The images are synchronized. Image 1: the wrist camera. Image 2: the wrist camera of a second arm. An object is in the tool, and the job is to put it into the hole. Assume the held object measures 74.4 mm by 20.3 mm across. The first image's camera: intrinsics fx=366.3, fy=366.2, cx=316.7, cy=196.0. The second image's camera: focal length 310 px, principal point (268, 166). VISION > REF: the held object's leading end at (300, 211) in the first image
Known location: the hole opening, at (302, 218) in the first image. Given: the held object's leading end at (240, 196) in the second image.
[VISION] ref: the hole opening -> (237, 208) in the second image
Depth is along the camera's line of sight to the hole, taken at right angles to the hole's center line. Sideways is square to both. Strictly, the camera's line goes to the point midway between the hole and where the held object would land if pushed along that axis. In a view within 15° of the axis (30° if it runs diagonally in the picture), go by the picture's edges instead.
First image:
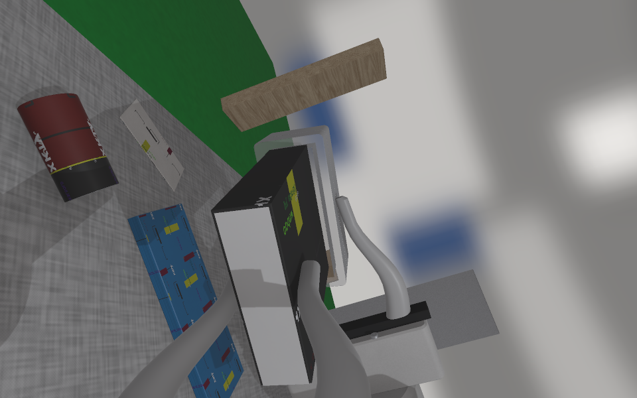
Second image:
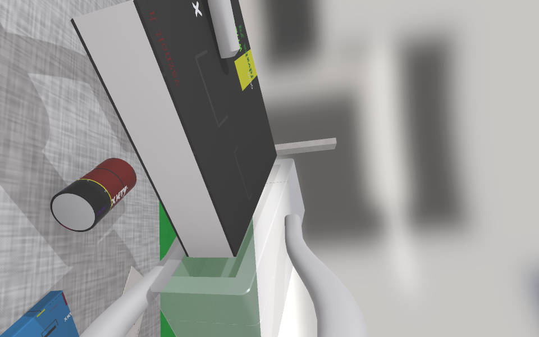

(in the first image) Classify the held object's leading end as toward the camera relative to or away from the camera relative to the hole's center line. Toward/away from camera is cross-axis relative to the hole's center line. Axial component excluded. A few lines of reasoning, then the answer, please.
The first image: leading end at (300, 211), hole at (302, 218)
The second image: leading end at (240, 196), hole at (237, 208)
Let g be the gap along the axis, d the offset away from the first image's camera, and s the offset to the right in the first image
s ≈ -2.2 mm
In the first image it looks -3.3 mm out along the axis: 0.41 g + 0.91 d + 0.01 s = -3.3
In the second image it looks 4.6 mm out along the axis: 0.85 g - 0.25 d - 0.46 s = 4.6
Solving: g = 2.8 mm, d = -4.9 mm
So: toward

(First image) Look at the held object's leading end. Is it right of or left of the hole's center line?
left

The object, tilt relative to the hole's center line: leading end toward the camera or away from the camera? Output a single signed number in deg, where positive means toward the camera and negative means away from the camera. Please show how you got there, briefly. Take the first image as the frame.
Leading end at (300, 211)
50 mm back along its center line: (283, 256)
If it were straight, that would be at (282, 252)
The difference has a component of 2.6 px away from the camera
At about 2.02 px/mm, that's 2.6 / 2.02 = 1.3 mm
Its tail end leans asin(1.3 / 50) = 1° that way, so its leading end points toward the camera
So: 1

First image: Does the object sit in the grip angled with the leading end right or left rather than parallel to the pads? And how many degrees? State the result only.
right, 4°
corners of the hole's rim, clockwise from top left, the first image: (266, 153), (312, 147), (334, 277), (293, 280)
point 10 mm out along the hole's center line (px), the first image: (299, 225)
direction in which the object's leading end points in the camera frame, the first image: [0.11, -0.35, 0.93]
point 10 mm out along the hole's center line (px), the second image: (231, 190)
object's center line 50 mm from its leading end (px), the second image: (206, 93)
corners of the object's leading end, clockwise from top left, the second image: (243, 159), (277, 155), (236, 257), (187, 257)
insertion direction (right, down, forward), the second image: [0.23, 0.87, 0.44]
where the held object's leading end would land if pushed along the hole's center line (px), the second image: (242, 201)
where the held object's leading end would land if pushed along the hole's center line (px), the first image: (301, 209)

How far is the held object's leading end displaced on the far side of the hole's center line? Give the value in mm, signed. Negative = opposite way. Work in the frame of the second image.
4.3

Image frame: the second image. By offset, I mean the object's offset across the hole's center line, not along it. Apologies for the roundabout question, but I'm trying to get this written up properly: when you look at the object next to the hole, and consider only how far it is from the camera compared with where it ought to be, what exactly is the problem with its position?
It's too far from the camera
